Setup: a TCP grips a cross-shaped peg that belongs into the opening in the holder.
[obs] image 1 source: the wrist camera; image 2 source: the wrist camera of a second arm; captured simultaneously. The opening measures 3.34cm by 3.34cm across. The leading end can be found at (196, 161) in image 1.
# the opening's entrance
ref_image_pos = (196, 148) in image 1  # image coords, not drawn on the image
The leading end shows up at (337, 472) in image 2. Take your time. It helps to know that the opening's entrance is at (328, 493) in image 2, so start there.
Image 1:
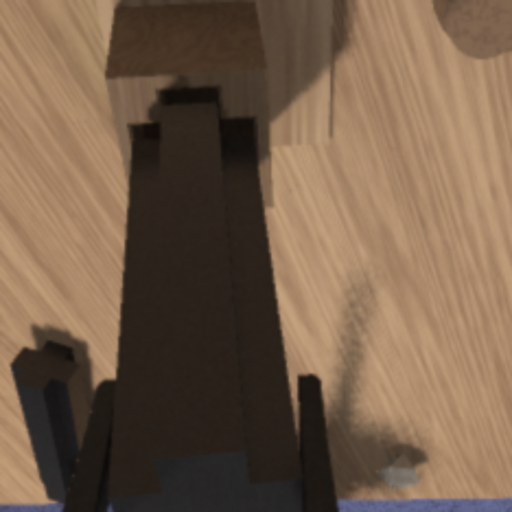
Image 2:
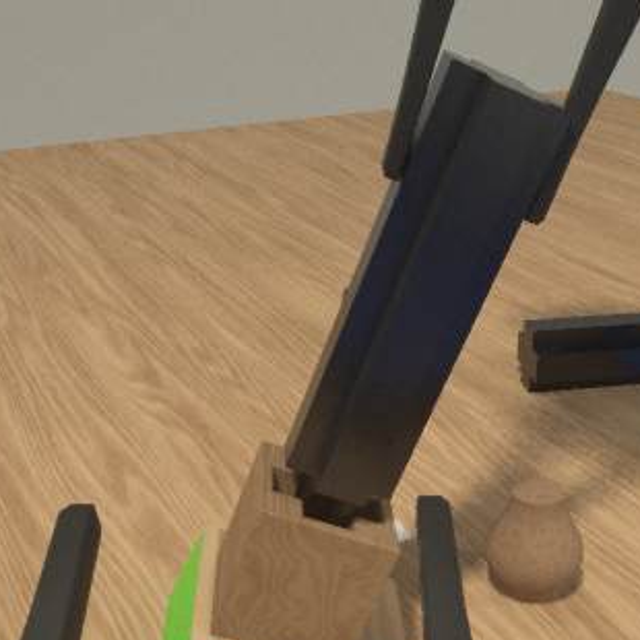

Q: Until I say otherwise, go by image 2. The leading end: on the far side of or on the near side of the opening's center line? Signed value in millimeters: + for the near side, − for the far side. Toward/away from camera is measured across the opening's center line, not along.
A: 0

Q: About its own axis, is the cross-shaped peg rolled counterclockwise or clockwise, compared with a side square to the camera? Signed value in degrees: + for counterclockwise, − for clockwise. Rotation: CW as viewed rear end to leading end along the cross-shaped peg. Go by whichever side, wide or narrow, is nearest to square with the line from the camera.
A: 14

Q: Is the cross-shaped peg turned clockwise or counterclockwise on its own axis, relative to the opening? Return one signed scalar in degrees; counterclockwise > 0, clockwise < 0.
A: 0
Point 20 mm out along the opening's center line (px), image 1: (197, 188)
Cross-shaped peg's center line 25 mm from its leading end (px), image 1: (198, 214)
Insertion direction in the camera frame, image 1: [-0.11, -0.75, 0.65]
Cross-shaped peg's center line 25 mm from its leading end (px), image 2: (369, 398)
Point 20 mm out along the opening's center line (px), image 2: (353, 436)
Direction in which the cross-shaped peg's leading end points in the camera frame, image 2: [-0.39, 0.79, 0.48]
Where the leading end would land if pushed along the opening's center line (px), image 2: (328, 492)
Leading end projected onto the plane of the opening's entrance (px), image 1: (195, 147)
